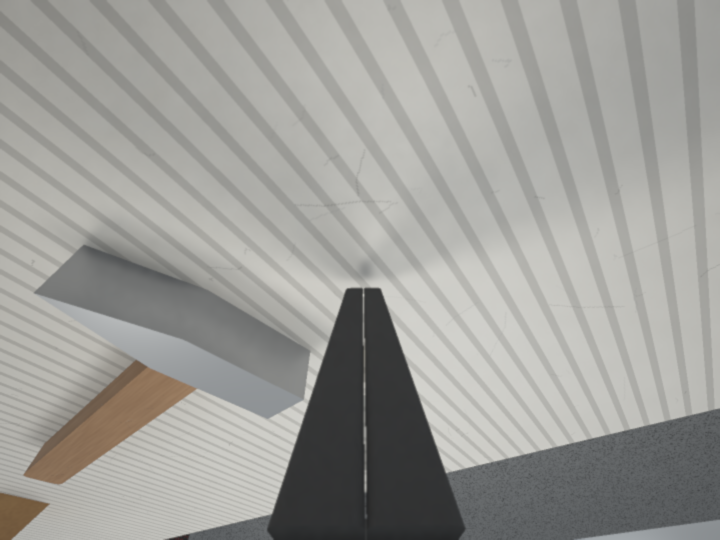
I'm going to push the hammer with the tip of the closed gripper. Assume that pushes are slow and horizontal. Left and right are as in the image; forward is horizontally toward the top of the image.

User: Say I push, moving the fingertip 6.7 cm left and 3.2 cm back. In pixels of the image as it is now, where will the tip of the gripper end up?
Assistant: (210, 345)

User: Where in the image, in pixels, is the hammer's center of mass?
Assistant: (200, 356)

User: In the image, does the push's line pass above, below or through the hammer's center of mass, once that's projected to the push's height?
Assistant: Through it

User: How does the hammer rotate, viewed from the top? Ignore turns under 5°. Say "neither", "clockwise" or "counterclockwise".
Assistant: neither
